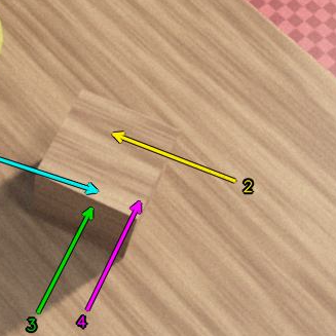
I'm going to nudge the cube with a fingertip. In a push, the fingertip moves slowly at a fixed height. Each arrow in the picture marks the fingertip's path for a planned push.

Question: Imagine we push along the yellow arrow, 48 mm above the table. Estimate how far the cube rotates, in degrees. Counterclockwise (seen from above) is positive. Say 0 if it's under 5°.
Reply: 27
